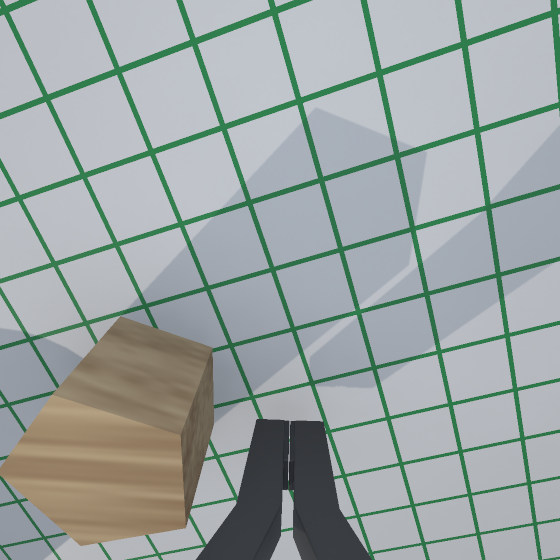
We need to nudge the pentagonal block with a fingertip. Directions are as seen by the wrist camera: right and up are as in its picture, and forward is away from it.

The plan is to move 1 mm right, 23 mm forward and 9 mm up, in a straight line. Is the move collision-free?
No

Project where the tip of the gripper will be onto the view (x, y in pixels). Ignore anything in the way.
[290, 384]
